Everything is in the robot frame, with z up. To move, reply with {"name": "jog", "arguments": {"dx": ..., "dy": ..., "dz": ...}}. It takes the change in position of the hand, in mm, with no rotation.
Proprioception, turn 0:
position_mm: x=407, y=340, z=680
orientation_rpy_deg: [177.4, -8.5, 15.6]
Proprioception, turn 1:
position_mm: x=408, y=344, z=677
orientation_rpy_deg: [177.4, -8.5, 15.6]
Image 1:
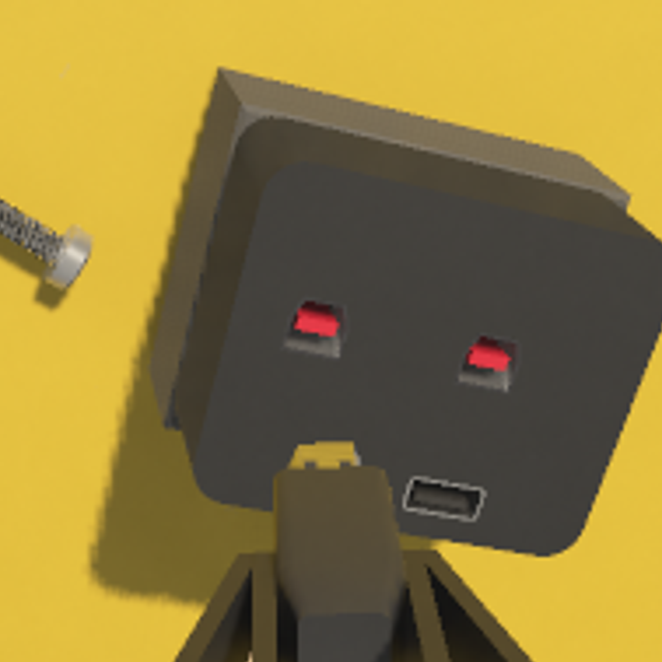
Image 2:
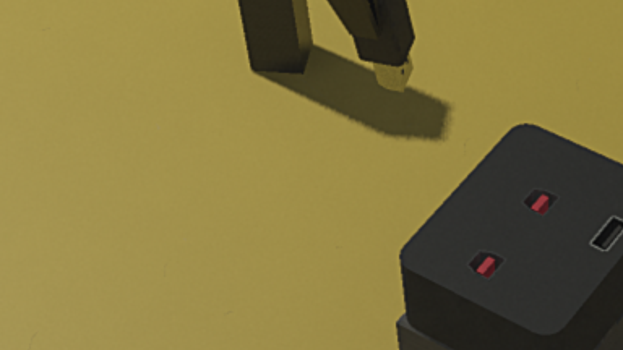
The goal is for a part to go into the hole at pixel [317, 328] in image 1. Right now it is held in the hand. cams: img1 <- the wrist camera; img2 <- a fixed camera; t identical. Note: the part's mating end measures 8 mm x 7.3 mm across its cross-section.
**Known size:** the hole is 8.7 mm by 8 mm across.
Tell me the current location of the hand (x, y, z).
x=408, y=344, z=677
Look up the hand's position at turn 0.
x=407, y=340, z=680
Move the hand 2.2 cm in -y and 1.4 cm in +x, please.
{"name": "jog", "arguments": {"dx": 14, "dy": -22, "dz": 0}}
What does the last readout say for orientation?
[177.4, -8.5, 15.6]
